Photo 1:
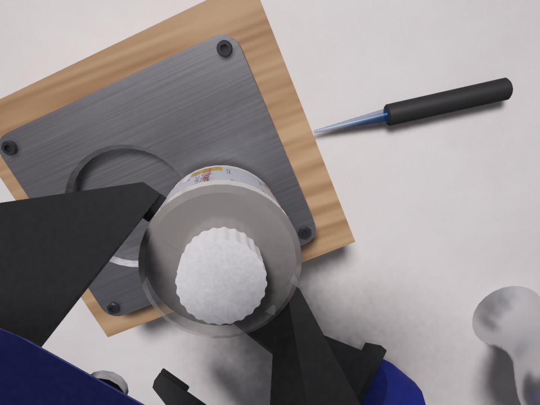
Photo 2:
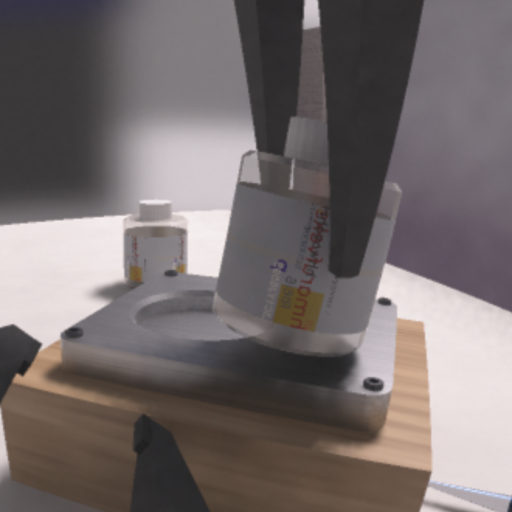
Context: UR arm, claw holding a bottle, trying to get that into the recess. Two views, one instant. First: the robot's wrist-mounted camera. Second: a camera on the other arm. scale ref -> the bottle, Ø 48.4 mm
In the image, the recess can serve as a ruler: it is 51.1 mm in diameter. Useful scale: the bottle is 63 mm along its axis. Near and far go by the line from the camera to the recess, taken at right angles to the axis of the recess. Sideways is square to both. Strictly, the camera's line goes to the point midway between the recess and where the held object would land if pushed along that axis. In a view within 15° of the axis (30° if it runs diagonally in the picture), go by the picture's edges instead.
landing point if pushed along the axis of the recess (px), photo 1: (223, 217)
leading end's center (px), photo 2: (286, 327)
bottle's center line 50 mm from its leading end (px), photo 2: (322, 169)
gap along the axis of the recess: 5.8 mm

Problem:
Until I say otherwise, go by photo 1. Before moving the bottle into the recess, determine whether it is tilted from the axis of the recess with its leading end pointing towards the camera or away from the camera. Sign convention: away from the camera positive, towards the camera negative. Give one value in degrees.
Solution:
9.2
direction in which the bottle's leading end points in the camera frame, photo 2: [-0.16, 0.92, 0.34]
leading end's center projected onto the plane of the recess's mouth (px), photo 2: (285, 344)
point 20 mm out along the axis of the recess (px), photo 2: (206, 258)
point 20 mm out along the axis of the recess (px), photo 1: (114, 227)
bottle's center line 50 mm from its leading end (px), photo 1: (221, 265)
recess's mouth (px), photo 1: (131, 208)
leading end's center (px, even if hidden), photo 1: (221, 222)
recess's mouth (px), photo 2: (204, 312)

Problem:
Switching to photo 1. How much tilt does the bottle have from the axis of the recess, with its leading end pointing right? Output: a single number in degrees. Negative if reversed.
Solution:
-1.1

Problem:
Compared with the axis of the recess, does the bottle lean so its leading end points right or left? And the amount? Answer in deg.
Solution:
left, 1.1°

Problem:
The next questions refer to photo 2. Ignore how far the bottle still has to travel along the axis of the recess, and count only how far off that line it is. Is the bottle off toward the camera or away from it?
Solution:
toward

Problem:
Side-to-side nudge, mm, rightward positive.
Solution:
-27.9 mm

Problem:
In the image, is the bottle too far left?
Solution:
No
